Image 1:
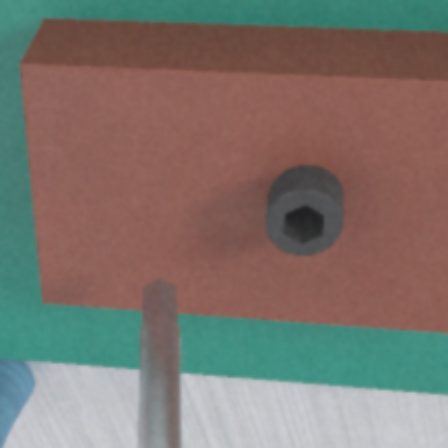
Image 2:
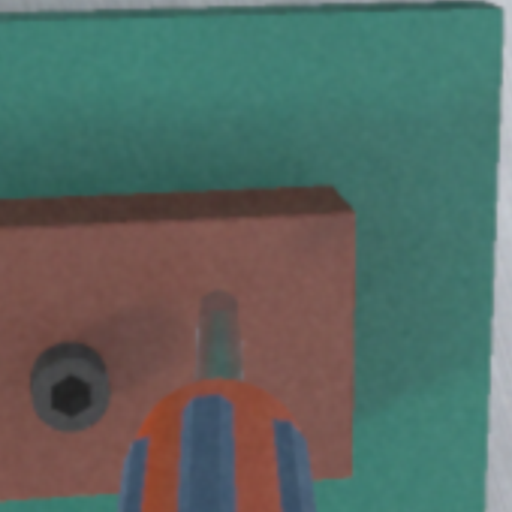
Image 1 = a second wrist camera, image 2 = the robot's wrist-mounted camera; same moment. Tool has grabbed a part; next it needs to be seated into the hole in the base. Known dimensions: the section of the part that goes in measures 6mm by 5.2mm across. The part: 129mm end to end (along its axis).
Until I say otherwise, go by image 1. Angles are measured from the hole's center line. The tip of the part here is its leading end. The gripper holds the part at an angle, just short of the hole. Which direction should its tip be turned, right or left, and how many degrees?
Right, 8 degrees
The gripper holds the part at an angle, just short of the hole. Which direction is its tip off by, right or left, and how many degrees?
Left, 8 degrees
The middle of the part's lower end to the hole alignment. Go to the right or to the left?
right
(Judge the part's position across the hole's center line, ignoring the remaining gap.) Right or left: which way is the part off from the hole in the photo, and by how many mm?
Left, 19.9 mm
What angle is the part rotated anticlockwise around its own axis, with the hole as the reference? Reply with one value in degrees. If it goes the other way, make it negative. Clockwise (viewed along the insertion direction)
0
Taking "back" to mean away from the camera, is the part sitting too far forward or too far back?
too far back
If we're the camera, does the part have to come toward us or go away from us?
toward us
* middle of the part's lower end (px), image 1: (159, 293)
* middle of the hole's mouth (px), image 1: (303, 224)
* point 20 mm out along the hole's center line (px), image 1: (298, 304)
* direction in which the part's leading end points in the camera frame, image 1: [0.03, -0.70, 0.71]
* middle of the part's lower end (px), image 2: (218, 307)
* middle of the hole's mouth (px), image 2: (71, 396)
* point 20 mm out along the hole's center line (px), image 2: (77, 452)
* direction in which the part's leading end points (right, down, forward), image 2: [0.00, -0.25, 0.97]
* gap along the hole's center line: 1.7 mm
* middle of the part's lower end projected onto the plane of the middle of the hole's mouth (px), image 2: (216, 303)
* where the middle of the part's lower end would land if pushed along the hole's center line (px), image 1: (161, 286)
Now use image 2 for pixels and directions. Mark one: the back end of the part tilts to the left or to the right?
left
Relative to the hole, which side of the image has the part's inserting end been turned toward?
Right
